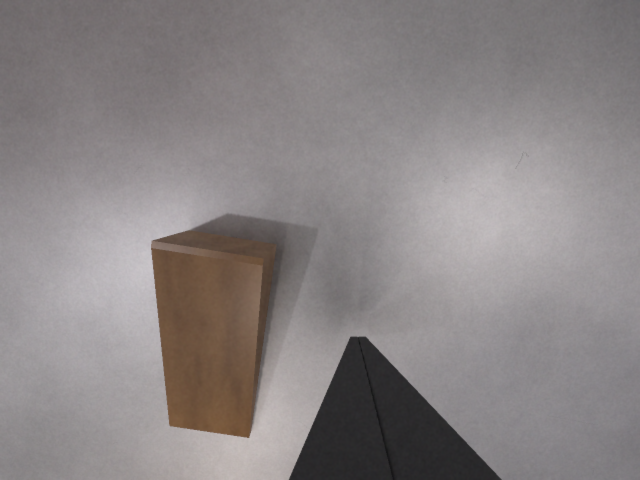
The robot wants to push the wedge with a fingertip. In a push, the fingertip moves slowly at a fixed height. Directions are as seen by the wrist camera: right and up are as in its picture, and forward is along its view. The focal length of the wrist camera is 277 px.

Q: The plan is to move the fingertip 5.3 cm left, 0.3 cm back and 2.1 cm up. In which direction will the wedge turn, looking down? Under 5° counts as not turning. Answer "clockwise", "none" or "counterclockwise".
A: counterclockwise

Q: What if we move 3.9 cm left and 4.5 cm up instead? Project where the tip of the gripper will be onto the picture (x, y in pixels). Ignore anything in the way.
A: (237, 208)
